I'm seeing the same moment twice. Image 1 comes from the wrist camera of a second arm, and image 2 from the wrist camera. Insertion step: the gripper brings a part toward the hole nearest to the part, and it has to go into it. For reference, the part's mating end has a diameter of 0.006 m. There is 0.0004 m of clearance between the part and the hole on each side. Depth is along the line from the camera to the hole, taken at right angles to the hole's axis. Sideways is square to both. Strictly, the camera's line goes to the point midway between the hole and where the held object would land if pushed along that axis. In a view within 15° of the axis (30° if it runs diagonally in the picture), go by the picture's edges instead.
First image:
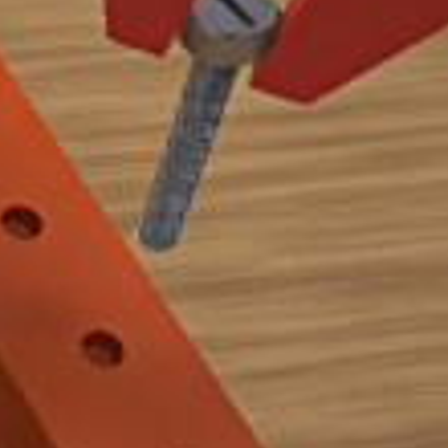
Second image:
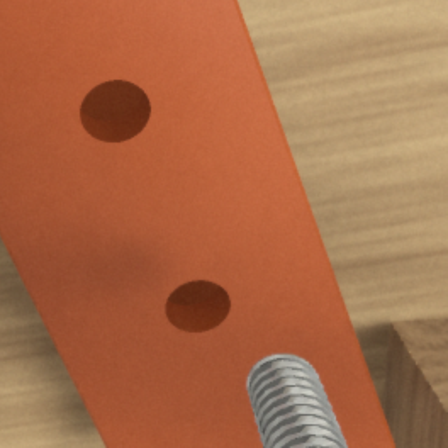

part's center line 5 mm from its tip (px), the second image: [294, 419]
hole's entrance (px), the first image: [103, 349]
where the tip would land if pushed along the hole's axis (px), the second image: [223, 247]
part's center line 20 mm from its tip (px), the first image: [190, 136]

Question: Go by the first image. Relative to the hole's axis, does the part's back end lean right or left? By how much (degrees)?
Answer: left, 10.5 degrees

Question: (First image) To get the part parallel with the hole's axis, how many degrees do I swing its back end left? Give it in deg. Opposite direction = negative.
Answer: -10.5
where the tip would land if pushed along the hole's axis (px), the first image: [108, 309]

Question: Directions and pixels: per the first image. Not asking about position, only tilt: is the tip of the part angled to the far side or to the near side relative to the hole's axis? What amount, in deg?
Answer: near side, 3.1 degrees

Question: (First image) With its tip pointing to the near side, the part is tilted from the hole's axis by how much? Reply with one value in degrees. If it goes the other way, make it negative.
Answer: 3.1
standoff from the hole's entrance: 1.92 cm
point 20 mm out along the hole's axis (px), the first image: [153, 276]
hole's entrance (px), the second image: [197, 306]
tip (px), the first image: [156, 238]

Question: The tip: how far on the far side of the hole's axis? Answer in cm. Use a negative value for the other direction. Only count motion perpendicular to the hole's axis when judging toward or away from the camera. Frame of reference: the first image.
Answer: 0.72

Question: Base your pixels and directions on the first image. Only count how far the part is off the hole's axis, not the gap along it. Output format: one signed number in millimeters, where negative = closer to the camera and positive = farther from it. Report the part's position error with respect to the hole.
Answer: 7.2
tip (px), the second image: [281, 382]

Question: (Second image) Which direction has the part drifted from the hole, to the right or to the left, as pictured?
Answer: It has drifted to the right.

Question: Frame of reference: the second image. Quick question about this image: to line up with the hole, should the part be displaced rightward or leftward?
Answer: It should be displaced leftward.
